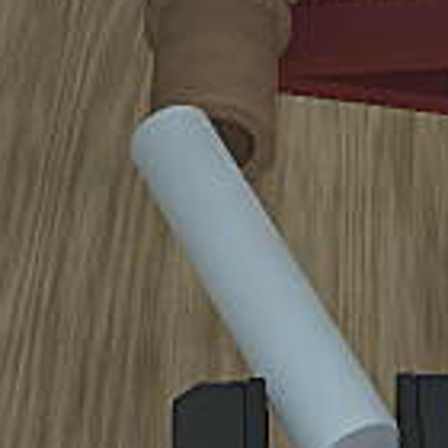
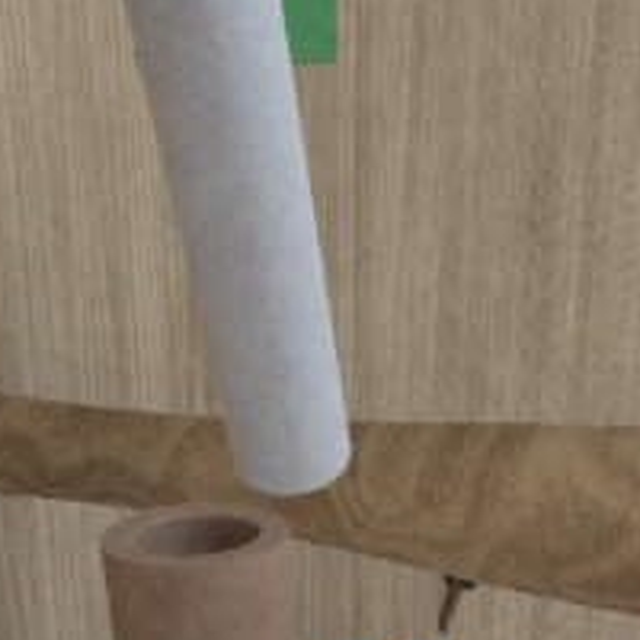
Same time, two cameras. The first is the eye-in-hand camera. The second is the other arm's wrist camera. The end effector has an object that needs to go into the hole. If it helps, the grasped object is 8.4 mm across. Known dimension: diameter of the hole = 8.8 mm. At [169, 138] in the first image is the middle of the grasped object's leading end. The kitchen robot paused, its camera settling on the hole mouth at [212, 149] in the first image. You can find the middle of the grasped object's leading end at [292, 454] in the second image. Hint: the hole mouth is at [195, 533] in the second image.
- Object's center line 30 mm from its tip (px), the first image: [298, 356]
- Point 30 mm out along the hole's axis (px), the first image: [204, 384]
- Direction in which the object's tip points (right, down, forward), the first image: [-0.49, -0.77, 0.41]
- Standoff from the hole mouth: 4.7 mm
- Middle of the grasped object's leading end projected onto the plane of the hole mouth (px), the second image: [296, 519]
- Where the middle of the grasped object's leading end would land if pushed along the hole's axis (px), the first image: [172, 105]

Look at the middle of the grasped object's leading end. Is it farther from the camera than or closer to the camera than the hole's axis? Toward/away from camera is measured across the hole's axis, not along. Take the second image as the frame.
Farther

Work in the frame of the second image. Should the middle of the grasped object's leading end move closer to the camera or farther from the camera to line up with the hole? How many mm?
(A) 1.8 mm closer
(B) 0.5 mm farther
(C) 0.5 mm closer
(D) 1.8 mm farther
A

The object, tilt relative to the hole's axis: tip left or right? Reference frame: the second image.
Right

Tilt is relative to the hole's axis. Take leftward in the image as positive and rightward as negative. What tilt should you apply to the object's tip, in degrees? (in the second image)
6.4°

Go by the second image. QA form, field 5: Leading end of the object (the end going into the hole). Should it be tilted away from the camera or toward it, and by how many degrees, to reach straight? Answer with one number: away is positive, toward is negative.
-23.5°

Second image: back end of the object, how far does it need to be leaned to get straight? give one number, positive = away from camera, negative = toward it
+23.5°
